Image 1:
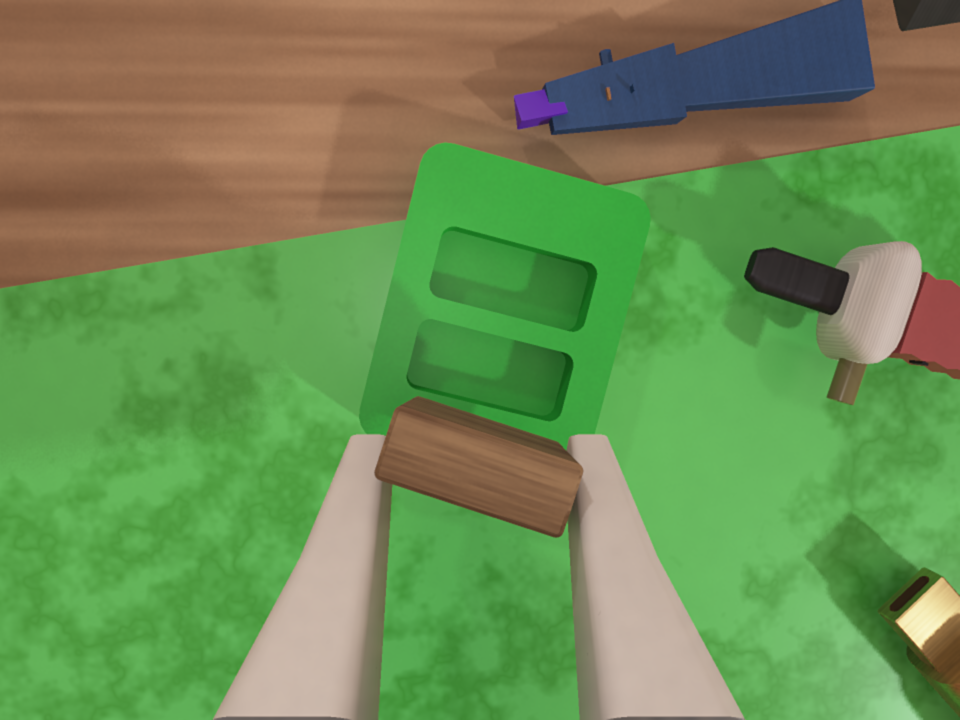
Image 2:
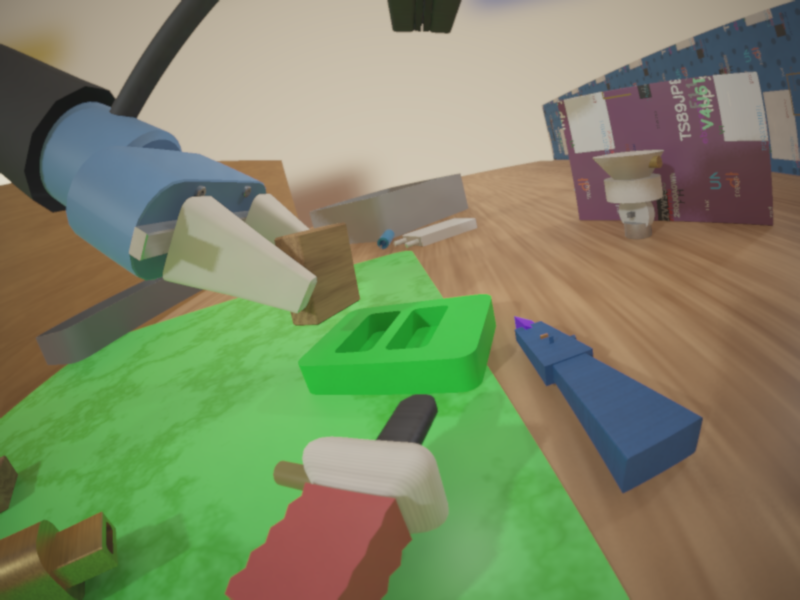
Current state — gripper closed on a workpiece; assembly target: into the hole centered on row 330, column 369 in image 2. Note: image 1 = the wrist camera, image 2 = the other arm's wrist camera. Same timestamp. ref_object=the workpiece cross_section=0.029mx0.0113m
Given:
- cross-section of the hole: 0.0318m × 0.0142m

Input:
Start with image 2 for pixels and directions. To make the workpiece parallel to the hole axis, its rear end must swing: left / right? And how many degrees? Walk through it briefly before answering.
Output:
Leading end at (329, 312)
30 mm back along its center line: (311, 230)
If it were straight, that would be at (303, 232)
The difference has a component of 8.2 px right
At about 2.89 px/mm, that's 8.2 / 2.89 = 2.8 mm
Its rear end leans asin(2.8 / 30) = 5° that way, so its leading end points left
Answer: 5° left

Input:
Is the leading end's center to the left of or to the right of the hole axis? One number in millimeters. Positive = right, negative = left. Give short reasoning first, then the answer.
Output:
Leading end at (329, 312), hole at (369, 330)
Gap along the axis ≈ 8.5 mm
Pushed straight in, it lands at (336, 333)
Its miss has a component of 33.3 px left
Scale that way ≈ 2.78 px/mm
Offset = 33.3 / 2.78 = 12.0 mm
Answer: -12.0

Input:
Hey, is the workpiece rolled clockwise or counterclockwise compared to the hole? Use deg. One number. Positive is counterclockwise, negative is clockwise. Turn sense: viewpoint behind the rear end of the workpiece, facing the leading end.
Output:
-4

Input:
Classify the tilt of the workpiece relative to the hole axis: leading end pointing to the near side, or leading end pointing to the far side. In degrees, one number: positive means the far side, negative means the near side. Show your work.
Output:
If it were straight, the workpiece would be seen about 73° from end-on
It's seen about 76° from end-on
Its rear end leans 76 - 73 = 3° to the far side, so its leading end points to the near side
Answer: -3

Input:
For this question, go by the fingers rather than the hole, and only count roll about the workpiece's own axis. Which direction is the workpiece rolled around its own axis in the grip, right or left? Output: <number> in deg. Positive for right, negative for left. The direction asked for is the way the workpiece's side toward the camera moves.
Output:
-18

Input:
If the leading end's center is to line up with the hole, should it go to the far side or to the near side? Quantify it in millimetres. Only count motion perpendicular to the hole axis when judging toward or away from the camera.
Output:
7.2 mm to the near side
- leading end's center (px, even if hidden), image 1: (478, 447)
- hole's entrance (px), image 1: (490, 370)
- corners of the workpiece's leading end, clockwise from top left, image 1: (417, 399), (556, 445), (540, 495), (400, 449)
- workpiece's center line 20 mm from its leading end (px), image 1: (478, 462)
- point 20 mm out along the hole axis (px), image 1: (502, 380)
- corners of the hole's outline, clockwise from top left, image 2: (369, 313), (402, 310), (370, 351), (332, 353)
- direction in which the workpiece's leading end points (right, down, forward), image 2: [0.17, 0.96, 0.24]
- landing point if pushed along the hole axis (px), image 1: (475, 439)

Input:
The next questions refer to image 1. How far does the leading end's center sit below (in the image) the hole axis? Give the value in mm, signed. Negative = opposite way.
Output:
13.6

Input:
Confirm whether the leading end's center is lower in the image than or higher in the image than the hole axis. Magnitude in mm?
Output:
13.6 mm lower
